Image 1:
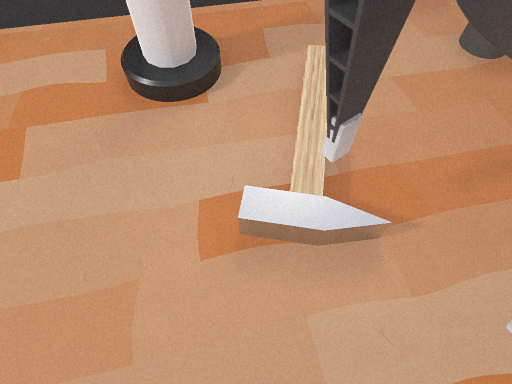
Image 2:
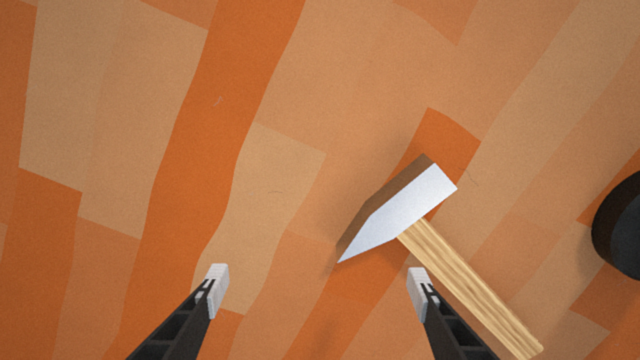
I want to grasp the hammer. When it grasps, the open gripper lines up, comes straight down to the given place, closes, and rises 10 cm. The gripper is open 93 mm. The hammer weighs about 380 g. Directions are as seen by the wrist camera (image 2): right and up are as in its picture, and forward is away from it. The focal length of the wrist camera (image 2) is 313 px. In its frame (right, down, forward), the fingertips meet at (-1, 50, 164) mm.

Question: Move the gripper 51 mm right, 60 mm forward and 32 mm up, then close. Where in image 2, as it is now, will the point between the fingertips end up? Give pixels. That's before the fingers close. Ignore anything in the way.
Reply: (390, 205)

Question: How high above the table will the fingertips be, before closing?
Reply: 7 mm

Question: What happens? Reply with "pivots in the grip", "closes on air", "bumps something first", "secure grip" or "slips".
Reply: secure grip
